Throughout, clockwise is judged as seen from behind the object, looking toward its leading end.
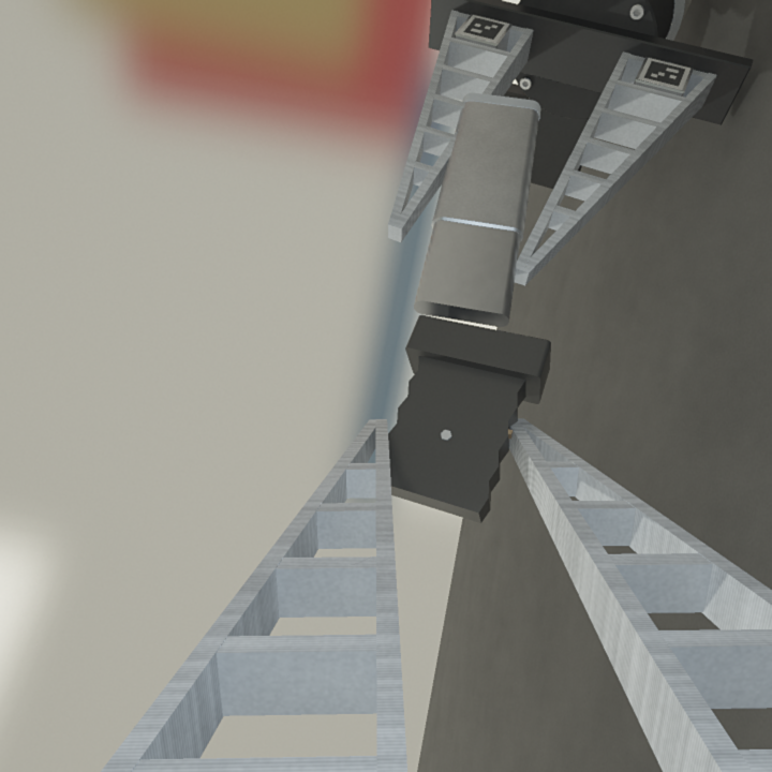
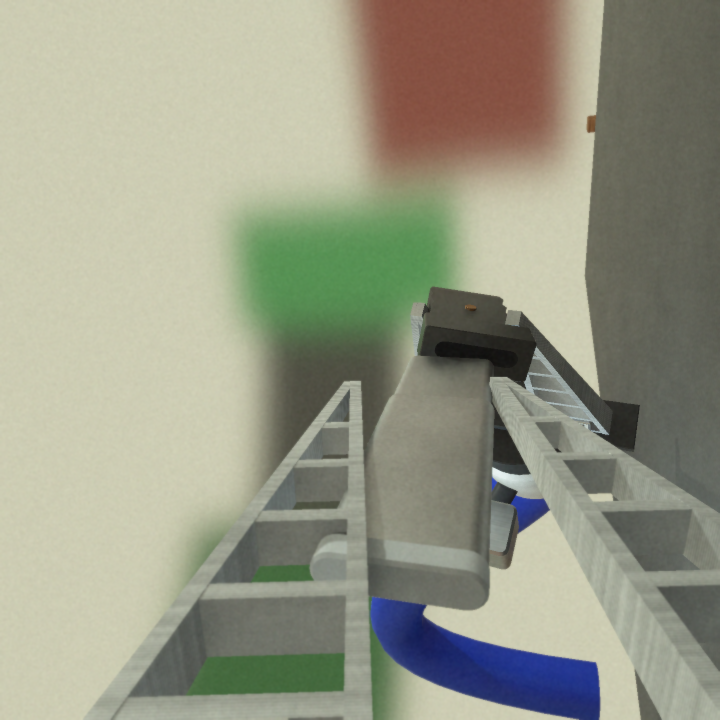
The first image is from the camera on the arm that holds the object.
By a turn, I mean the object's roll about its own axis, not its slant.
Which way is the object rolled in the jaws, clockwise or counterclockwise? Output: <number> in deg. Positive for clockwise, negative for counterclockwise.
-13.2

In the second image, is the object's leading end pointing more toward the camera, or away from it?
Toward

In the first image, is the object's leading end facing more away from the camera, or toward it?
Away
